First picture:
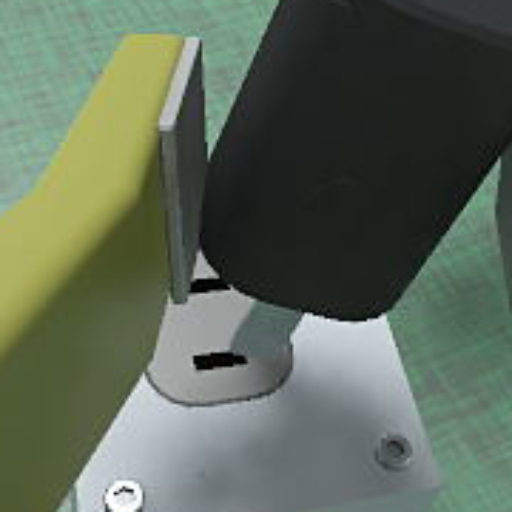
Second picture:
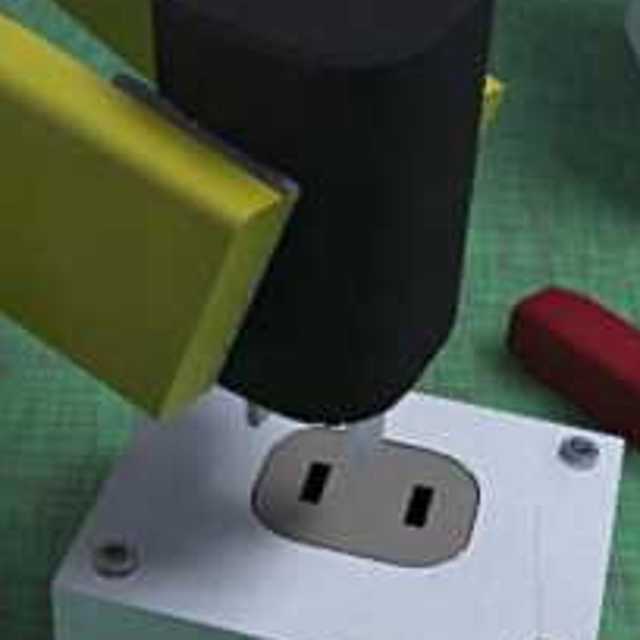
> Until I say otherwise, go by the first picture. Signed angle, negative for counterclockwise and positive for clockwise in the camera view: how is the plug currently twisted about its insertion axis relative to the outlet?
17°
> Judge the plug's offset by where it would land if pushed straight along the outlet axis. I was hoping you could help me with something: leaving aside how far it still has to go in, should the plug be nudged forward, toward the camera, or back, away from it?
back
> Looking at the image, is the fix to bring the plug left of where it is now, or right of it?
The fix is to bring it left.
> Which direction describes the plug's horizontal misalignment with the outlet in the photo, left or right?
Right
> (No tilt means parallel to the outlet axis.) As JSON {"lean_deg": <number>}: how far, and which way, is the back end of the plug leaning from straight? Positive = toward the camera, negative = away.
{"lean_deg": -3}
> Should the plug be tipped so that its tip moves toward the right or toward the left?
Its tip should move toward the right.
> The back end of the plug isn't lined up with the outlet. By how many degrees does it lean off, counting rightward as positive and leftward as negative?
+11°
